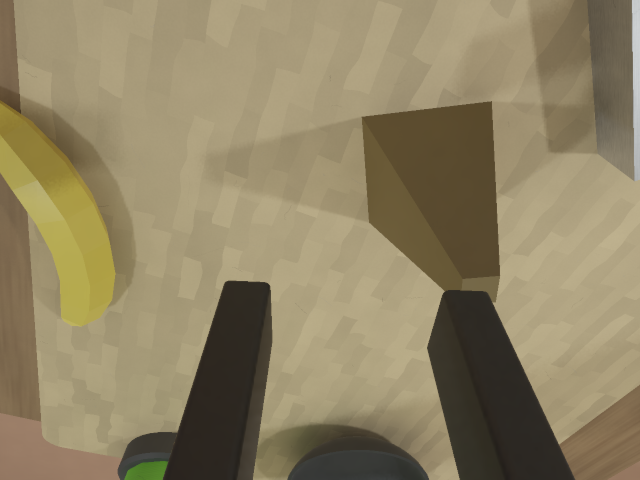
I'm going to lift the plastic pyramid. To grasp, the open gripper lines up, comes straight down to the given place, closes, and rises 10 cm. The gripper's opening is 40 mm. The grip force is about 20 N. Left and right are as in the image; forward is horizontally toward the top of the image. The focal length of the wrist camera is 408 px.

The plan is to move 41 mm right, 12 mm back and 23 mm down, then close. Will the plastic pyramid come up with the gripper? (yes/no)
no
